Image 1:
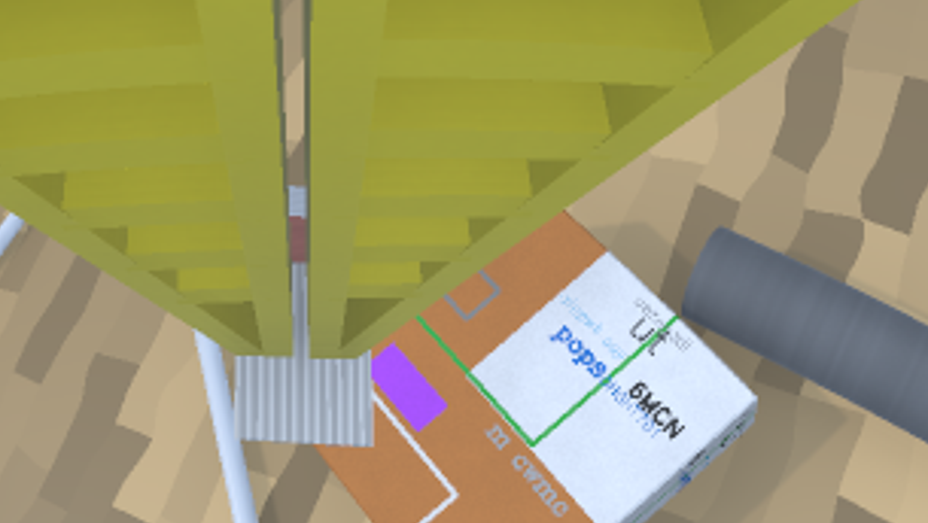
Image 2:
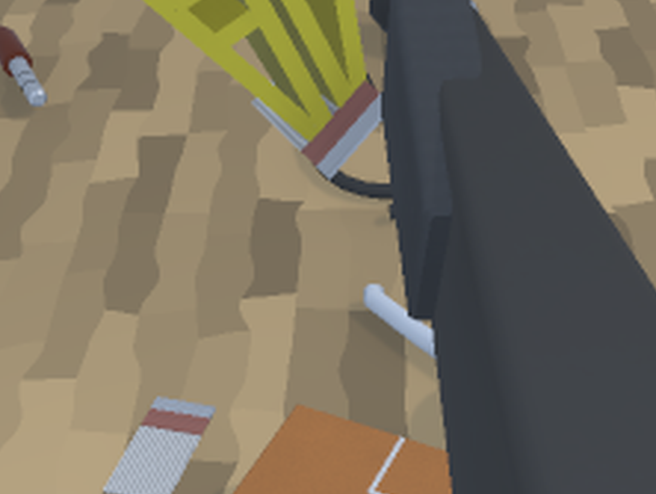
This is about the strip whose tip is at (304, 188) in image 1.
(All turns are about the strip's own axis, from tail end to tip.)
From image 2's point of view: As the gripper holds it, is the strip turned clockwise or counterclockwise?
counterclockwise
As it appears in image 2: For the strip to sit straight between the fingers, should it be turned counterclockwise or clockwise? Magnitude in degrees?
16° clockwise
